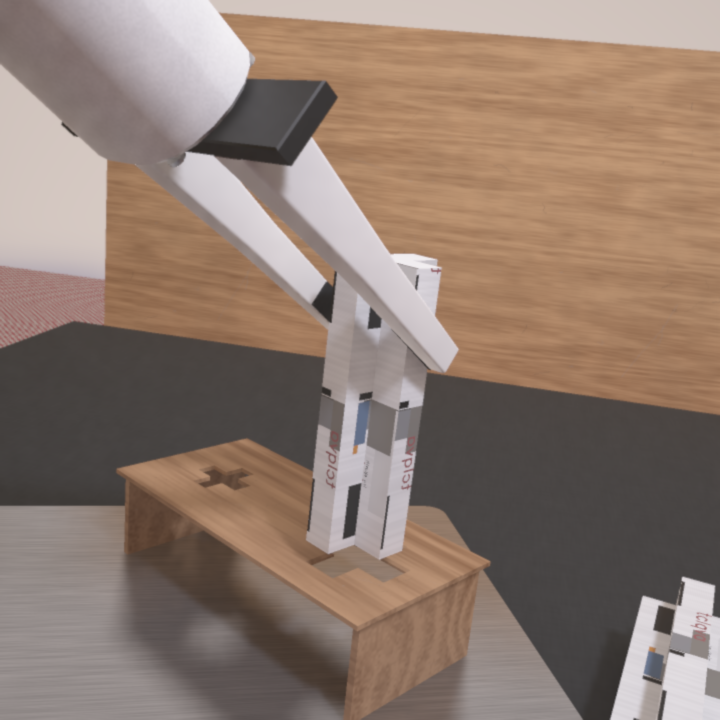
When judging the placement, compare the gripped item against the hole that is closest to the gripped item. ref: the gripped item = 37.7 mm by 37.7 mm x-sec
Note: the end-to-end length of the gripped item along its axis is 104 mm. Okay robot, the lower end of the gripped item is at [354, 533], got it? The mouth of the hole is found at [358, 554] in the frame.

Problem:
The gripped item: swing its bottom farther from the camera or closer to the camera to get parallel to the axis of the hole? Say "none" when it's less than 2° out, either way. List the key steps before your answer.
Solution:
If it were straight, the gripped item would be seen about 63° from end-on
It's seen about 63° from end-on
Its rear end leans 63 - 63 = 0°
Answer: none
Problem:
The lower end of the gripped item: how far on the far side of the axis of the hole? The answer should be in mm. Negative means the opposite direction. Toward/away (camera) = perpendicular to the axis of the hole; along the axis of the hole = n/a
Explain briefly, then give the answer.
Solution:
Bottom at [354, 533], hole at [358, 554]
Gap along the axis ≈ 8.6 mm
Pushed straight in, it lands at [352, 554]
Its miss has a component of 1.2 px closer to the camera
Scale that way ≈ 1.28 px/mm
Offset = 1.2 / 1.28 = 0.9 mm
Answer: -0.9
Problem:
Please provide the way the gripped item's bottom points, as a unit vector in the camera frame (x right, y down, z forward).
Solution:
[-0.11, 0.96, 0.26]
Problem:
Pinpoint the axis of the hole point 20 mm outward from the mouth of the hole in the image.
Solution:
[363, 505]
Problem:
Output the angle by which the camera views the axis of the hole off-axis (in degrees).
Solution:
62°
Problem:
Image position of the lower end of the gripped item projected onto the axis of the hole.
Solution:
[360, 533]
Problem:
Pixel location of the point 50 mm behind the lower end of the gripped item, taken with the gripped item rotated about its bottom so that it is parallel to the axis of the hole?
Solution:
[367, 407]
